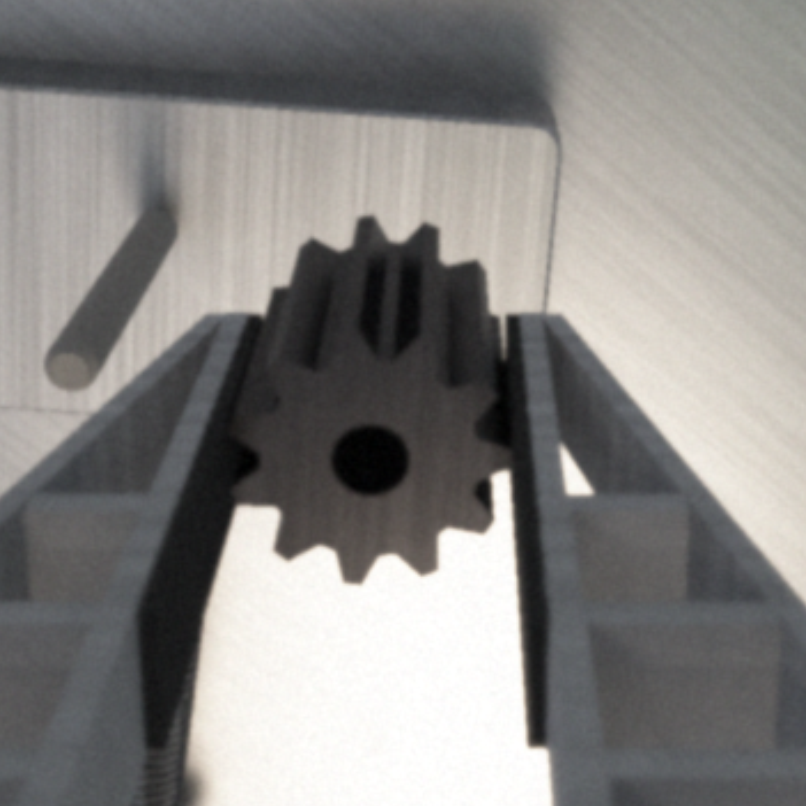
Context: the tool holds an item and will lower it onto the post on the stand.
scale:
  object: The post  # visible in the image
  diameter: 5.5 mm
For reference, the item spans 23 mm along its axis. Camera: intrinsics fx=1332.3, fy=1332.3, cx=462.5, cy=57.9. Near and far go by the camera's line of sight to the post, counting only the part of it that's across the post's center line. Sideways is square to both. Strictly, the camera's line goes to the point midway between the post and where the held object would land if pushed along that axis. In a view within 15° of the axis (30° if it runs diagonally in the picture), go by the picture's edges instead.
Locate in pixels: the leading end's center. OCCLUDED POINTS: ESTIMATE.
(384, 324)
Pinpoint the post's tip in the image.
(68, 370)
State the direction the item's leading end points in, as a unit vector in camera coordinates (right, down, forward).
[-0.01, -0.23, 0.97]
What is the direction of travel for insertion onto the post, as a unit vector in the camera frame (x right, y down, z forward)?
[0.00, -0.23, 0.97]
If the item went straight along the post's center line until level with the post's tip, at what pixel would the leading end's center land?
(390, 275)
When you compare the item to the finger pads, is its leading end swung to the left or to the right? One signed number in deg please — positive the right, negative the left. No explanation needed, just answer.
-1
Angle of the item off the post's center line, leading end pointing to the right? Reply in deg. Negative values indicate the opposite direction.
-1
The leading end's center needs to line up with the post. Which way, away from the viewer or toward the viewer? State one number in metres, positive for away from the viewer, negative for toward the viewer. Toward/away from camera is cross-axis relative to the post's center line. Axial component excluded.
+0.0214
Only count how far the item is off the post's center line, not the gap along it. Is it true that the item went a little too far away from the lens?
No
